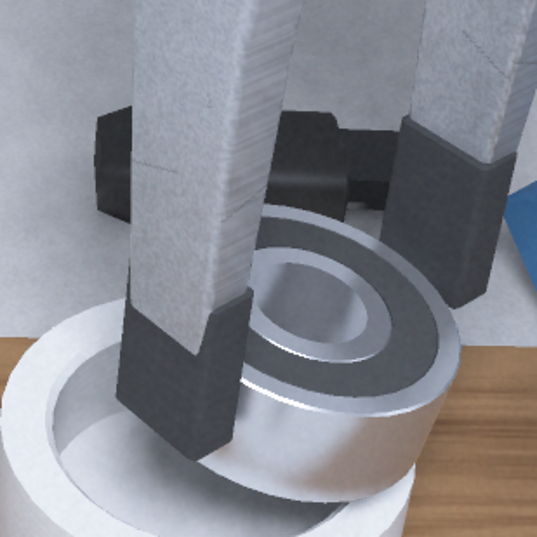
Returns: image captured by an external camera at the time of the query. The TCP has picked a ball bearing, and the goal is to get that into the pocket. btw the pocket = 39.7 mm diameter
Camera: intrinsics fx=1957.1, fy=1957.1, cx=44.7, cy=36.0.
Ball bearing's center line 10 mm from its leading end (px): [298, 328]

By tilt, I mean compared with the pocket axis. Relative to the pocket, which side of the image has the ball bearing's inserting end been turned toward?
Left

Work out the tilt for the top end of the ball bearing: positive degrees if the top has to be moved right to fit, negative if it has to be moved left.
-10°

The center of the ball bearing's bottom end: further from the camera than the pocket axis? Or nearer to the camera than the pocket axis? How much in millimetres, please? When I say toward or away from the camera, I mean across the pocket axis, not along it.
Further, 3.3 mm

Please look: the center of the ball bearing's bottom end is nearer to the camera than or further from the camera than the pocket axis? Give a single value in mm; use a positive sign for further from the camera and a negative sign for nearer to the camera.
3.3
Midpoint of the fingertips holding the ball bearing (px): [308, 343]
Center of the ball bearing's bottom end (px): [275, 387]
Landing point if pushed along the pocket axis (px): [270, 418]
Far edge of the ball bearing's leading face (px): [286, 295]
